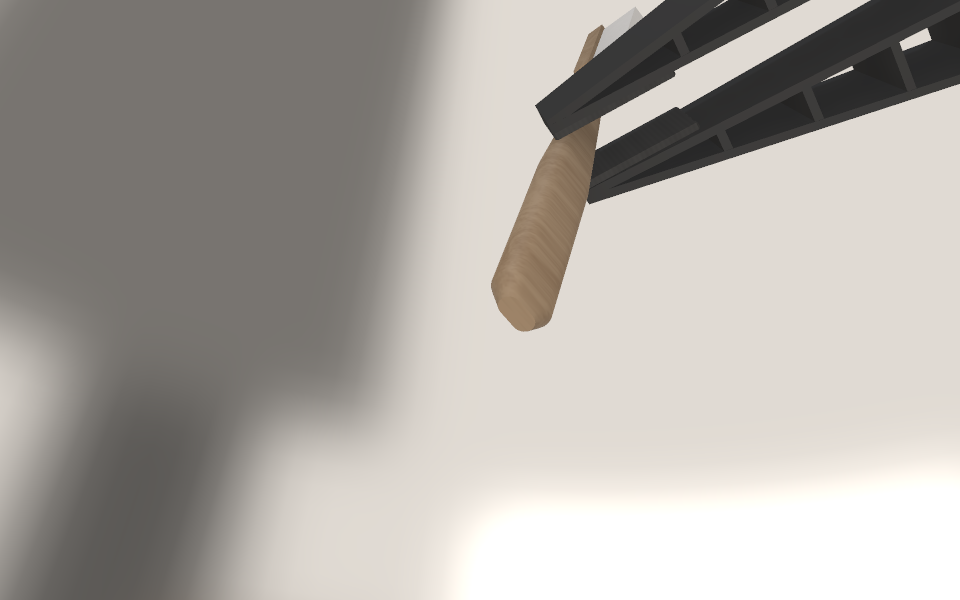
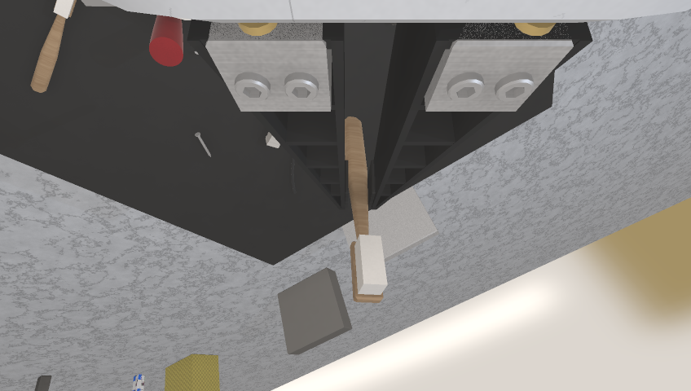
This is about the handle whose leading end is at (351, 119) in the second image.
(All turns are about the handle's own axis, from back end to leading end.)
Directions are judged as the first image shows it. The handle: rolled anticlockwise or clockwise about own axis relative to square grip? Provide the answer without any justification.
anticlockwise
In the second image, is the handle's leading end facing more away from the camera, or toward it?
away
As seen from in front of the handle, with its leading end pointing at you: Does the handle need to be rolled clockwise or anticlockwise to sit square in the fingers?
clockwise
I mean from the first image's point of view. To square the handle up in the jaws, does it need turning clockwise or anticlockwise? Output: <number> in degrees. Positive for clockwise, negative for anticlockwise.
11
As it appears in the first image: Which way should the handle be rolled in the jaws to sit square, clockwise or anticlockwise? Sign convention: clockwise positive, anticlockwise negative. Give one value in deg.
11
